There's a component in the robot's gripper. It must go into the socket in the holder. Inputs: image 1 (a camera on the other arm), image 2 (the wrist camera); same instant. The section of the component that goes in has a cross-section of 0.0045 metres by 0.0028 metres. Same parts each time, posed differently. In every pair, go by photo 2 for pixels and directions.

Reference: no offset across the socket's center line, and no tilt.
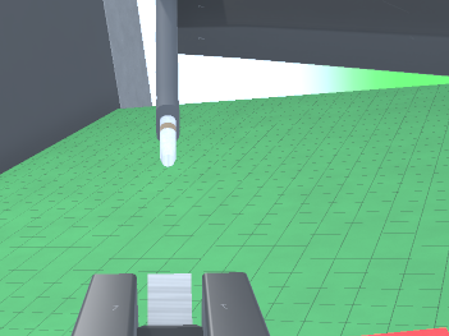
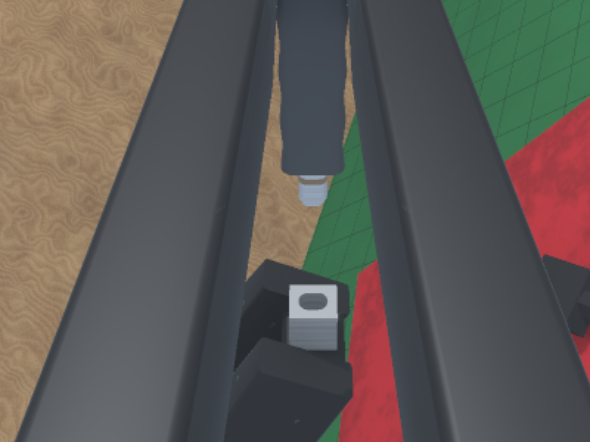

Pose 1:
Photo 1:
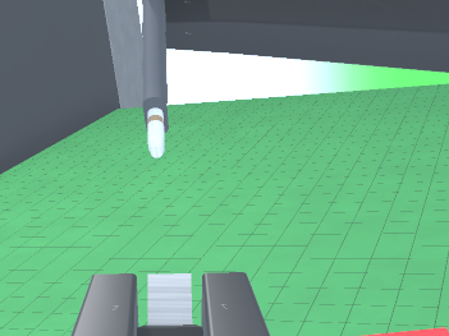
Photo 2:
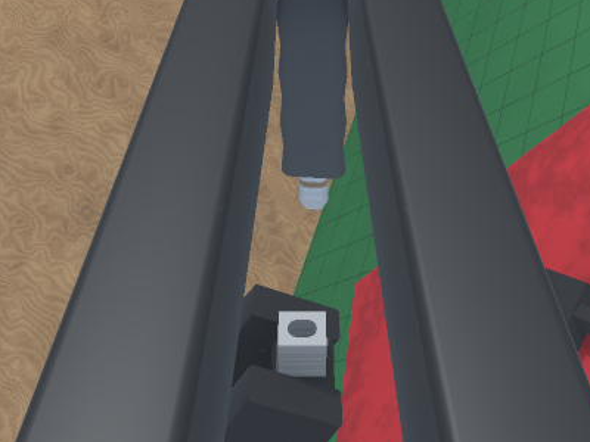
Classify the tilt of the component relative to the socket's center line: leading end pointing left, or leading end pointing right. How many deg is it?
0°
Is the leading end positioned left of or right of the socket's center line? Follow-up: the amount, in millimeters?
right, 2.1 mm
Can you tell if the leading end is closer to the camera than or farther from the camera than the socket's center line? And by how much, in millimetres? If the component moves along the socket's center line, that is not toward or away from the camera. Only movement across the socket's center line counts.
farther, 2.1 mm
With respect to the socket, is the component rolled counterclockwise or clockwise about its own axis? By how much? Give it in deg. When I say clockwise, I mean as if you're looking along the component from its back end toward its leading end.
clockwise, 5°
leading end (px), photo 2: (313, 204)
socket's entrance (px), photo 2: (302, 328)
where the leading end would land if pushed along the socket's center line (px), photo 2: (314, 317)

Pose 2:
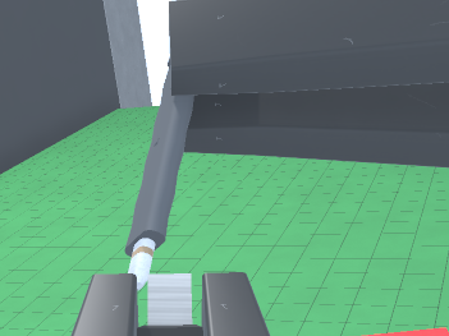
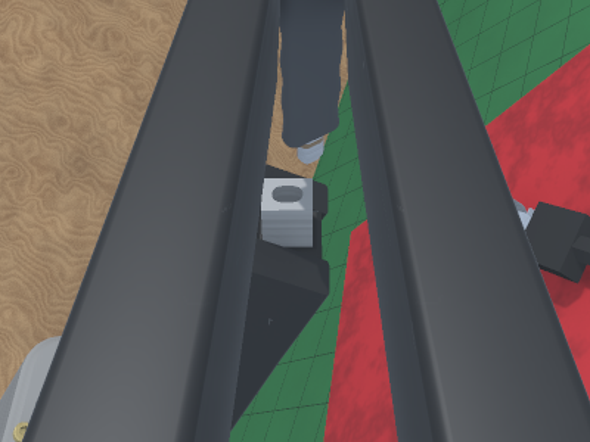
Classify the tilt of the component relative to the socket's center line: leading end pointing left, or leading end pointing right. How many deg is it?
0°
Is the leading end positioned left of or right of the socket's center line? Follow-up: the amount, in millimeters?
right, 3.9 mm
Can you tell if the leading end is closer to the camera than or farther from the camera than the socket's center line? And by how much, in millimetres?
farther, 5.5 mm
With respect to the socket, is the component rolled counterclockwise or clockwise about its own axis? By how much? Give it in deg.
counterclockwise, 30°
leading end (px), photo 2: (310, 157)
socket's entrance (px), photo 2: (287, 194)
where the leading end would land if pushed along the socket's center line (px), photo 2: (310, 168)

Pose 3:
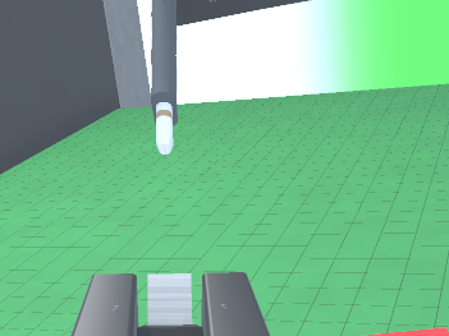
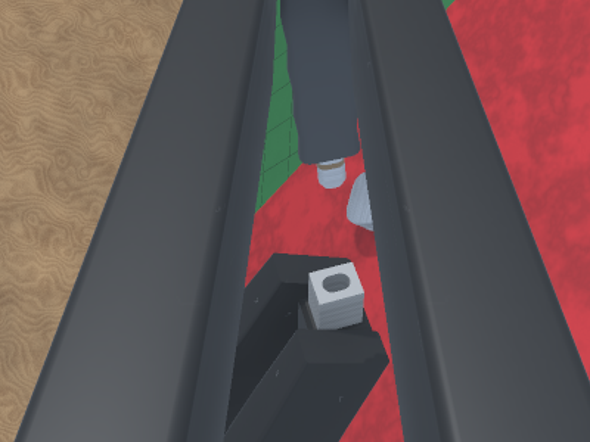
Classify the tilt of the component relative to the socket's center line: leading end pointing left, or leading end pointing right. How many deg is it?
right, 5°
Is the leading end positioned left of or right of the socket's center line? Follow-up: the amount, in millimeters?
left, 1.4 mm
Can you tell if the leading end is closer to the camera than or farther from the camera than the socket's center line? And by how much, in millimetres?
farther, 0.2 mm
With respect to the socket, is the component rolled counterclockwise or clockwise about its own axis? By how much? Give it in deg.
clockwise, 6°
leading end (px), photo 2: (332, 183)
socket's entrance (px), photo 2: (336, 282)
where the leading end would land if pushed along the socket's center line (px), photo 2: (328, 281)
